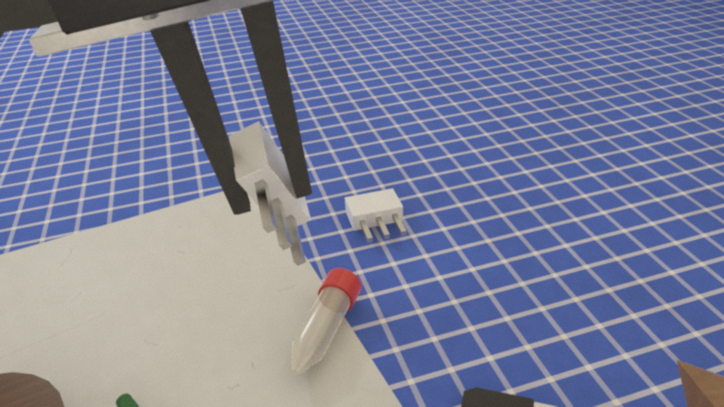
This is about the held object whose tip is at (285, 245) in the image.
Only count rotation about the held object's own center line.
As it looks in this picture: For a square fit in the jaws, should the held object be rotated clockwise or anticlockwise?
Clockwise
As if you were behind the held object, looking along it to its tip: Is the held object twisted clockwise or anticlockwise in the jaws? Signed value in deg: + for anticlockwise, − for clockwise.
-14
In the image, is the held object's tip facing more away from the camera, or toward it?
Toward
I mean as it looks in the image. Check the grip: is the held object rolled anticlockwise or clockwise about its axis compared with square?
Anticlockwise
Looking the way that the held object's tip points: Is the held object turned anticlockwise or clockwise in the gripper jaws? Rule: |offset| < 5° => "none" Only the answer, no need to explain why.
Clockwise
